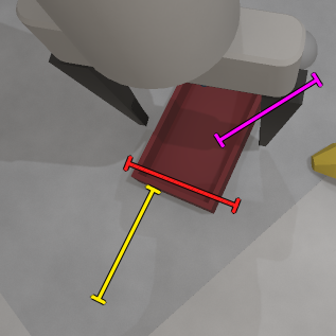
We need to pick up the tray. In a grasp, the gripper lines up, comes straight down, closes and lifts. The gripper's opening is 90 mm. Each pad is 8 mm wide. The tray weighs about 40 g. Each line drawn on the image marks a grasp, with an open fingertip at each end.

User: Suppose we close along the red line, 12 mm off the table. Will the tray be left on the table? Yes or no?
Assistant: No
